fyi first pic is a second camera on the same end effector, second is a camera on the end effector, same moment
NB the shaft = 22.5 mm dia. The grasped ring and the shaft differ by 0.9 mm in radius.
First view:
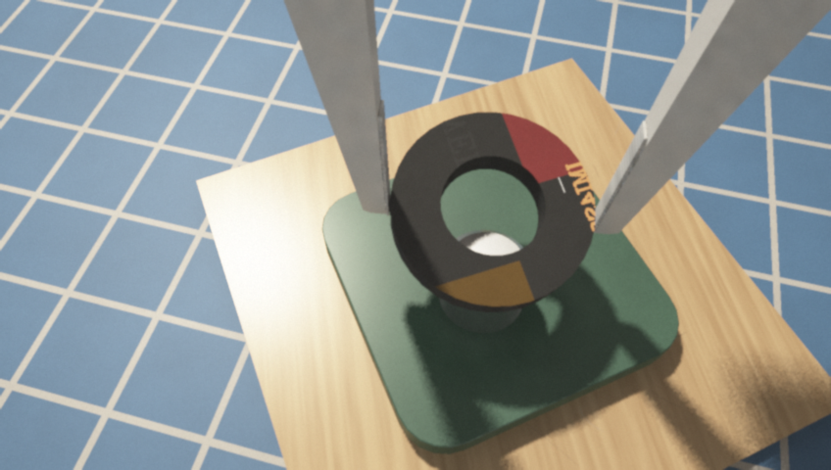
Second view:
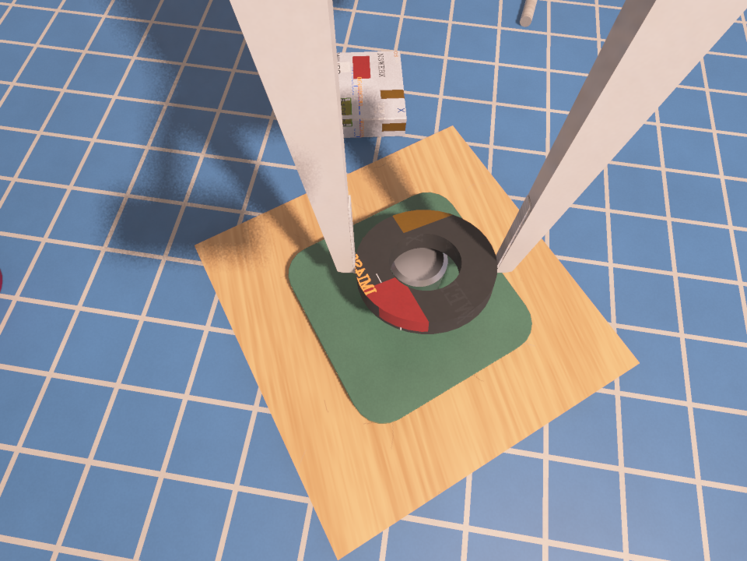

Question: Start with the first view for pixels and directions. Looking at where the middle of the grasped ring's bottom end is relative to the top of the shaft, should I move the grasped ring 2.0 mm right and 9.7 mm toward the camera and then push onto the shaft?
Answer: No. Swing the grasped ring's tail end 5° left and 14° away from the camera, pivoting on its leading end. Then make that move, and slide it straight on.
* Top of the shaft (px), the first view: (487, 265)
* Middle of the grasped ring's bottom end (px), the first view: (488, 215)
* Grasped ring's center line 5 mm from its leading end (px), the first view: (491, 208)
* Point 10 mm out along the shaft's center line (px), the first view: (491, 244)
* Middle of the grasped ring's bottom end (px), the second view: (424, 274)
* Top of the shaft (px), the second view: (418, 257)
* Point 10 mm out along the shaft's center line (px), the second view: (421, 245)
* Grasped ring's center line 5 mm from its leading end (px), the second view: (424, 265)
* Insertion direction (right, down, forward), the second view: [-0.01, 0.36, 0.93]
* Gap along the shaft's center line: 6.9 mm
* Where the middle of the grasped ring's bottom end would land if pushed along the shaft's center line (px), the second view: (421, 281)
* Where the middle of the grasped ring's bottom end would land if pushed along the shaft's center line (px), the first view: (485, 230)
